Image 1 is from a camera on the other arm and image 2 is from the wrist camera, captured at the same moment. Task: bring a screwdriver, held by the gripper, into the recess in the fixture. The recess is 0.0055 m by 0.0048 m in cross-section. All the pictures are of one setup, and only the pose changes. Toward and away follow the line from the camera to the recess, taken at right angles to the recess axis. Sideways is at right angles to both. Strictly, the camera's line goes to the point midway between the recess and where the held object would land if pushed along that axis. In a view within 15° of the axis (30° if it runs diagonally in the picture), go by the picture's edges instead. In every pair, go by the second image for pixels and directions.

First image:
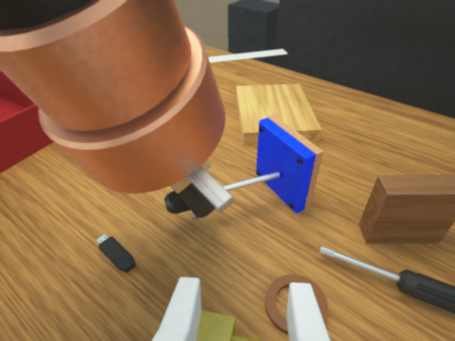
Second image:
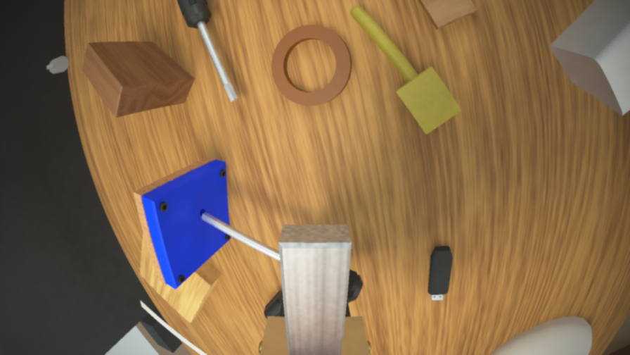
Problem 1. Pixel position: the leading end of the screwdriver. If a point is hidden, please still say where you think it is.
[203, 215]
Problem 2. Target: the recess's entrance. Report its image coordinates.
[202, 212]
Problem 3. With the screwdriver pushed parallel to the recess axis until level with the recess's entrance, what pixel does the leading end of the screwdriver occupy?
[198, 213]
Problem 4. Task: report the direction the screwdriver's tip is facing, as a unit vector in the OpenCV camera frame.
[-0.91, -0.37, 0.19]

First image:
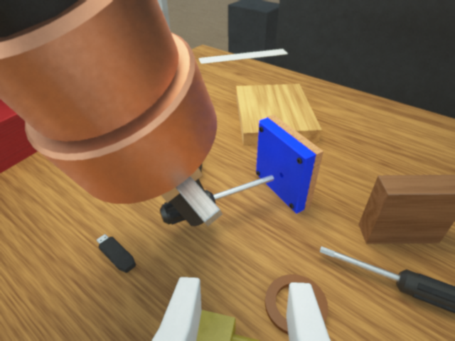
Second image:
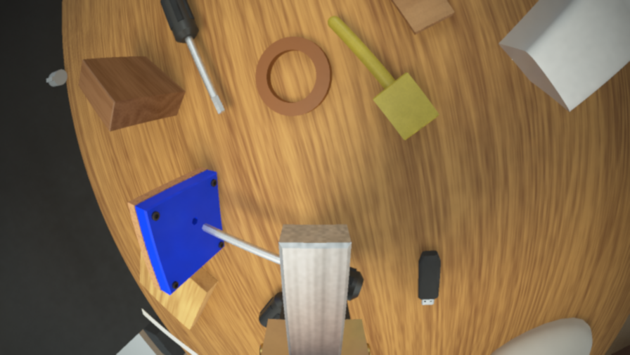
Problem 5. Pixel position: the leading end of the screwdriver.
[204, 226]
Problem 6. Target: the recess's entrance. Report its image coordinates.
[194, 221]
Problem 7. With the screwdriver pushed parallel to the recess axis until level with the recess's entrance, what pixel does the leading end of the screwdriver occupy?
[193, 222]
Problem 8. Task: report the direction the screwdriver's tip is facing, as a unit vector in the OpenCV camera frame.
[-0.93, -0.27, 0.24]

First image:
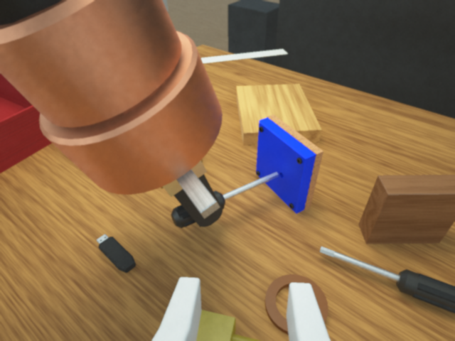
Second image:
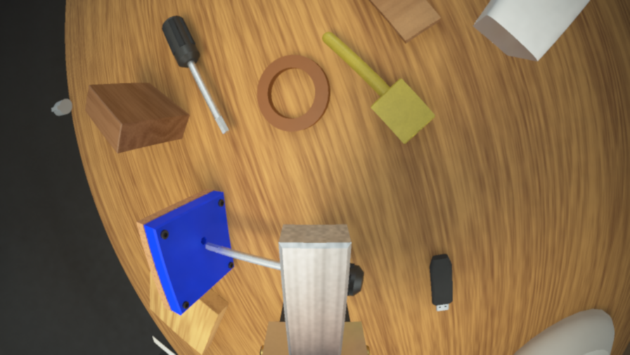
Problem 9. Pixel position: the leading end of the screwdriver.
[207, 245]
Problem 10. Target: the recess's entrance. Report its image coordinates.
[203, 240]
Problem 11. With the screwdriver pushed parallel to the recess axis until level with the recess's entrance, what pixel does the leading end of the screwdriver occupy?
[204, 244]
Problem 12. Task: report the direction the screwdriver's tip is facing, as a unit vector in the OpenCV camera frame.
[-0.95, -0.09, 0.31]

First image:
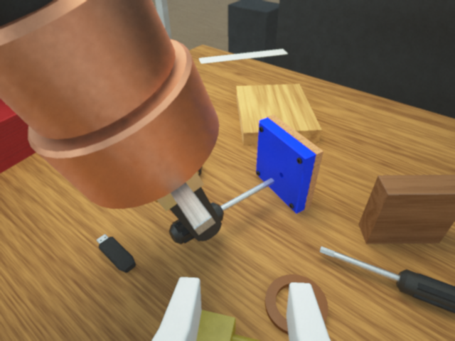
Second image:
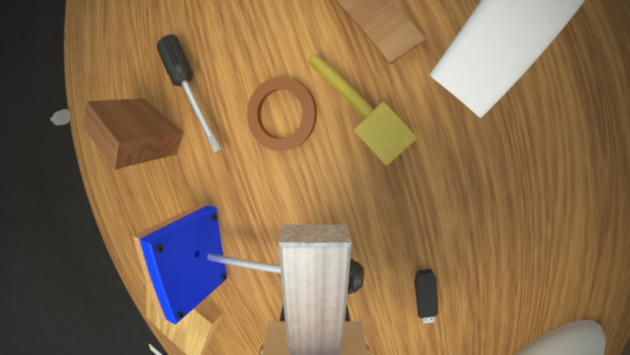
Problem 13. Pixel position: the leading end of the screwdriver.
[209, 256]
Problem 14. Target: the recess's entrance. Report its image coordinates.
[197, 254]
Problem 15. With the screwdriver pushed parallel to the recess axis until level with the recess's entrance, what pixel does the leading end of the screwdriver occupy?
[198, 252]
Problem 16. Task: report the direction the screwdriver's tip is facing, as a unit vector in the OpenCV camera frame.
[-0.94, 0.01, 0.33]

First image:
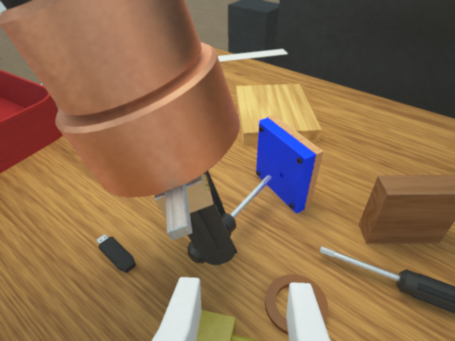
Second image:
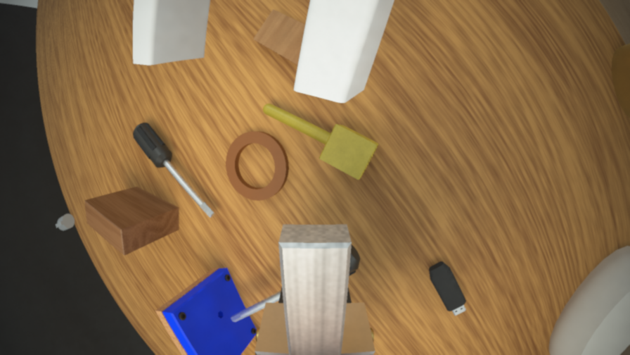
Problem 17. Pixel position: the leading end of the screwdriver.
[233, 318]
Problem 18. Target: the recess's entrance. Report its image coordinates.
[220, 314]
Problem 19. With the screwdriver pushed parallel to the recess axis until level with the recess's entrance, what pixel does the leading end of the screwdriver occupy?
[222, 318]
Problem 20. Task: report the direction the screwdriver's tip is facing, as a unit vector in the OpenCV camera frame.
[-0.76, 0.59, 0.28]
